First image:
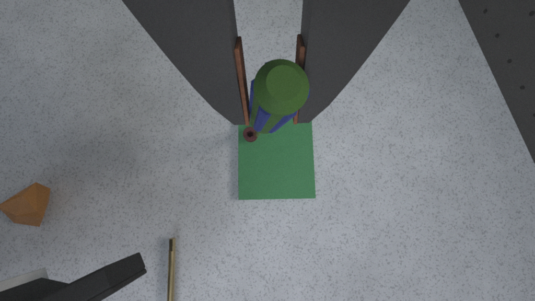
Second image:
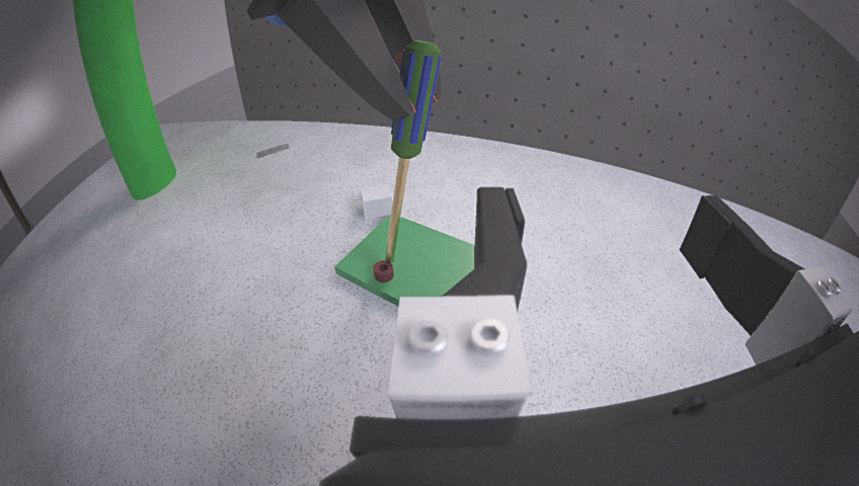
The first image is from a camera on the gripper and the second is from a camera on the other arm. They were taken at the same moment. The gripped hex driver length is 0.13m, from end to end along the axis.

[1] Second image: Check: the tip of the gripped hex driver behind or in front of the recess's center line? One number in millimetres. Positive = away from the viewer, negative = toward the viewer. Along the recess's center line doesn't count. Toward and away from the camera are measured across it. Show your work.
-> The second image: tip at [389, 261], recess at [383, 267]
The first image: tip at [256, 134], recess at [249, 133]
Let g be the gap along the axis, d the offset away from the second image's camera, and s the offset to the right in the second image
s ≈ 4.4 mm
In the second image it looks 3.3 mm out along the axis: 0.68 g + 0.73 d - 0.01 s = 3.3
In the first image it looks 5.1 mm across the axis (right is positive): 0.96 d + 0.27 s = 5.1
Solving: g = 0.5 mm, d = 4.1 mm
So: +4.1
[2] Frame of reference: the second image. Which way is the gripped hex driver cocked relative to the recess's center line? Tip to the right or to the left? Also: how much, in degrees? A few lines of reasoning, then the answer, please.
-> Tip at [389, 261]
50 mm back along its center line: [398, 194]
If it were straight, that would be at [383, 195]
The difference has a component of 16.1 px to the right
At about 1.87 px/mm, that's 16.1 / 1.87 = 8.6 mm
Its top leans asin(8.6 / 50) = 10° that way, so its tip points to the left
So: Left, 10 degrees
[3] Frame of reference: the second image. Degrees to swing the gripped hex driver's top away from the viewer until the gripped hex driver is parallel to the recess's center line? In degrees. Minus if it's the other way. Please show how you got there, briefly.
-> Tip at [389, 261]
50 mm back along its center line: [398, 194]
If it were straight, that would be at [383, 195]
The difference has a component of 1.0 px away from the viewer
At about 1.06 px/mm, that's 1.0 / 1.06 = 0.9 mm
Its top leans asin(0.9 / 50) = 1° that way, so its tip points toward the viewer
So: -1
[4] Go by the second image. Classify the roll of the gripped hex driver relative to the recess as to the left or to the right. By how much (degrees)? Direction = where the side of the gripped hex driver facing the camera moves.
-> Hard to tell from this view: somewhere between 7 degrees right and 43 degrees right. A closer look or another angle would help.
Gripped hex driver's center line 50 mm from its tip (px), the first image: [260, 126]
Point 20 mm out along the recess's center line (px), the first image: [247, 127]
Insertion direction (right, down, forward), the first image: [0.02, 0.14, 0.99]
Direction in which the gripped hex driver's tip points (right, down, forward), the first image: [-0.10, 0.02, 0.99]
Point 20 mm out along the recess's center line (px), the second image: [380, 243]
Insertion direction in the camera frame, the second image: [-0.01, 0.73, 0.68]
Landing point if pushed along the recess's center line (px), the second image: [389, 261]
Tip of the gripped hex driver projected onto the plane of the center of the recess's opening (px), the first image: [256, 134]
